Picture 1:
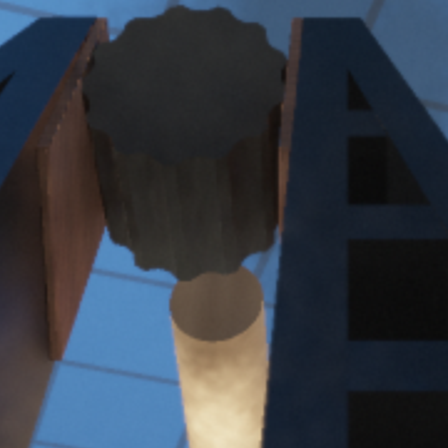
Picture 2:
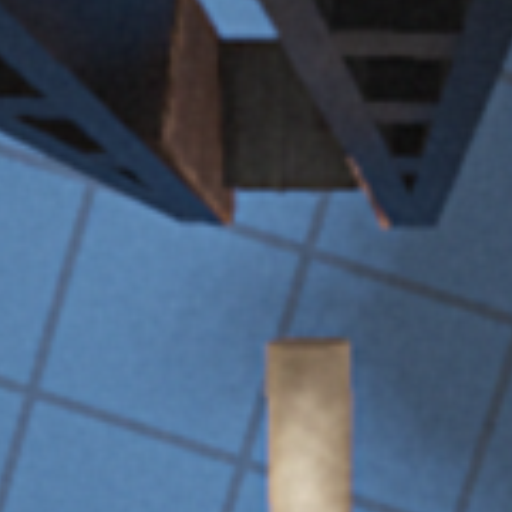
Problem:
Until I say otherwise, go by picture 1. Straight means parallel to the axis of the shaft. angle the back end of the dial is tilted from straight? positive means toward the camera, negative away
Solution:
+3°
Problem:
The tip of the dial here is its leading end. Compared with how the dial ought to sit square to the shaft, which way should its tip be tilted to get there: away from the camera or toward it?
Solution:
Toward it
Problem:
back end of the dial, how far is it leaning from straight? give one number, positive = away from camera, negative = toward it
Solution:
-3°
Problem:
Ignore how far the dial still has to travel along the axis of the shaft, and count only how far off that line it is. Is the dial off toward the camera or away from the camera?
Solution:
toward the camera
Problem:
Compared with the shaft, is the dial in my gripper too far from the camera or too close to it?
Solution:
It's too close to the camera.
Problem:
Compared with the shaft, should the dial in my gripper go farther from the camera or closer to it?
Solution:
It should go farther from the camera.
